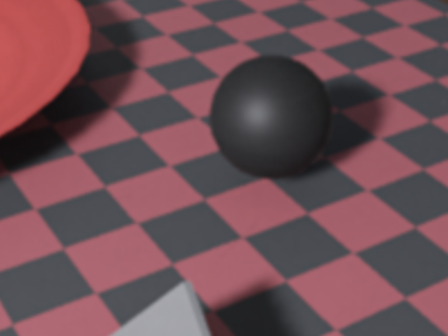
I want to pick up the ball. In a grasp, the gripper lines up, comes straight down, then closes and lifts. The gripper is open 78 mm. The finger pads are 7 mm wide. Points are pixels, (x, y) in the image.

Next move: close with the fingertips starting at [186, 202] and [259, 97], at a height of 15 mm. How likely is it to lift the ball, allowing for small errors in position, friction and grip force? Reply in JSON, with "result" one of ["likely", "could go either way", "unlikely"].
{"result": "could go either way"}
